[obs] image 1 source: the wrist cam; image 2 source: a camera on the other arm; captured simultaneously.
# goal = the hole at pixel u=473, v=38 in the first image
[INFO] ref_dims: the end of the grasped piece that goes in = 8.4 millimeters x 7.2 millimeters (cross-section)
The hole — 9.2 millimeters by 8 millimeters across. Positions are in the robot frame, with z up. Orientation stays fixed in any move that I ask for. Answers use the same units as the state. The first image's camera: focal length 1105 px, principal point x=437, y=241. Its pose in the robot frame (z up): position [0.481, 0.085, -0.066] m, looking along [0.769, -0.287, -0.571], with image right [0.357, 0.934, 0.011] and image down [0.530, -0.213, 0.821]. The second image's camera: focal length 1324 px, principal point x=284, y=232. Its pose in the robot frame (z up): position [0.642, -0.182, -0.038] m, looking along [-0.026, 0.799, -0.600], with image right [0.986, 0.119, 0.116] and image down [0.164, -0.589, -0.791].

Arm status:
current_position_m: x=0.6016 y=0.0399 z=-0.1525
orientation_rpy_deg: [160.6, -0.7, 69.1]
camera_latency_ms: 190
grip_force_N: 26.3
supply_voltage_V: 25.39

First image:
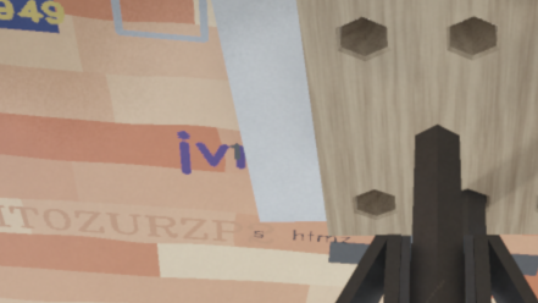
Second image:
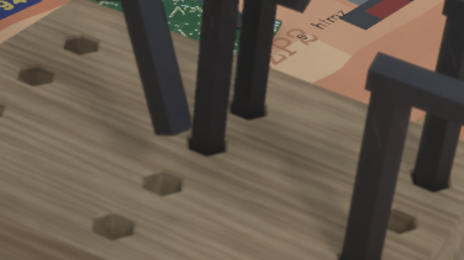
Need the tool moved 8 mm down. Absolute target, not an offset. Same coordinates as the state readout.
x=0.6016 y=0.0399 z=-0.1605
